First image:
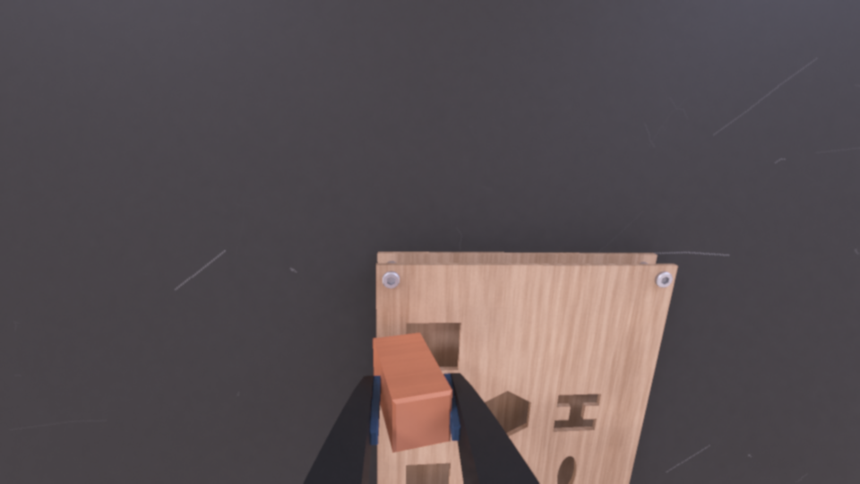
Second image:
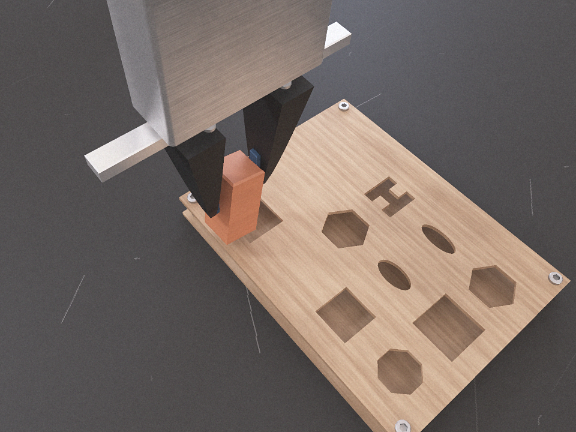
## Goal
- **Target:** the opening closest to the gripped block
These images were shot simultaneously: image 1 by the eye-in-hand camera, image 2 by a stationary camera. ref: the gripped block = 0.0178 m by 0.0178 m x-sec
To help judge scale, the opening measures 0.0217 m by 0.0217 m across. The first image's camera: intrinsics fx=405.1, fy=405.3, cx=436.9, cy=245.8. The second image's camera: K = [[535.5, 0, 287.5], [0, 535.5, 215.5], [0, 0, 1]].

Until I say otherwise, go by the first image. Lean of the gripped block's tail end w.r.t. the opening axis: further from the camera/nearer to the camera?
Nearer

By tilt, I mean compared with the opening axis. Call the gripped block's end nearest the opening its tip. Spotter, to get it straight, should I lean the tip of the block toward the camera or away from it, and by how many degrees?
Toward the camera, 2°

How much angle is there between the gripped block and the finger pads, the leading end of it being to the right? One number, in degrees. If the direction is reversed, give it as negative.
-11

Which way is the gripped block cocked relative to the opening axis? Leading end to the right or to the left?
Left

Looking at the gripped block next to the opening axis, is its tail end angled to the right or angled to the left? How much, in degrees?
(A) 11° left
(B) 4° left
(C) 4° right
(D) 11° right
D

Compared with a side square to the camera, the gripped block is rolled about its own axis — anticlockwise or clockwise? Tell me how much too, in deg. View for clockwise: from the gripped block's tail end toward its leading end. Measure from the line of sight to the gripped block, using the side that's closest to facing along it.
18° clockwise
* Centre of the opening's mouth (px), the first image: [432, 347]
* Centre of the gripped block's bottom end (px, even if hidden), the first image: [396, 355]
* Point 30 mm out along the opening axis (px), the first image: [440, 395]
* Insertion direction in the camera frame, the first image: [-0.10, -0.30, 0.95]
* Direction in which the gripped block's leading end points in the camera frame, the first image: [-0.29, -0.25, 0.93]
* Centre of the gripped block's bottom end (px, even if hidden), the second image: [230, 227]
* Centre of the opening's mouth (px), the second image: [253, 218]
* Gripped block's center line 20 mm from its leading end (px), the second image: [233, 198]
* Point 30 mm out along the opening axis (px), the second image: [252, 181]
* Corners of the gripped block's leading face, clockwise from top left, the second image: [207, 223], [233, 210], [252, 230], [227, 244]
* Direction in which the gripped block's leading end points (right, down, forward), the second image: [-0.15, 0.68, 0.71]
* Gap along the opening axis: 5.6 mm
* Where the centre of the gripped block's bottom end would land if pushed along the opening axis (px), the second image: [230, 233]
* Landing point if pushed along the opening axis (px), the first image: [396, 347]

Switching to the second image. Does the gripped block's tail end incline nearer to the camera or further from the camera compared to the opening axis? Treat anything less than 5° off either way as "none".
Further

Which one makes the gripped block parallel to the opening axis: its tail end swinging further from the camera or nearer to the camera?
Nearer
